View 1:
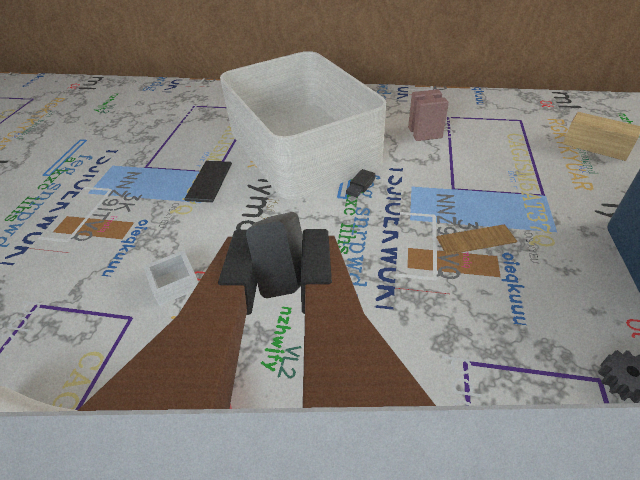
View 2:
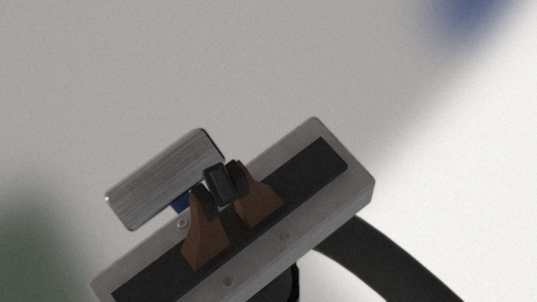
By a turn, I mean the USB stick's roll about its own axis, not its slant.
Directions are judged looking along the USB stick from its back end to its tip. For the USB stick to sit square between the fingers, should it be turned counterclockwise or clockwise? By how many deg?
Clockwise, 12 degrees
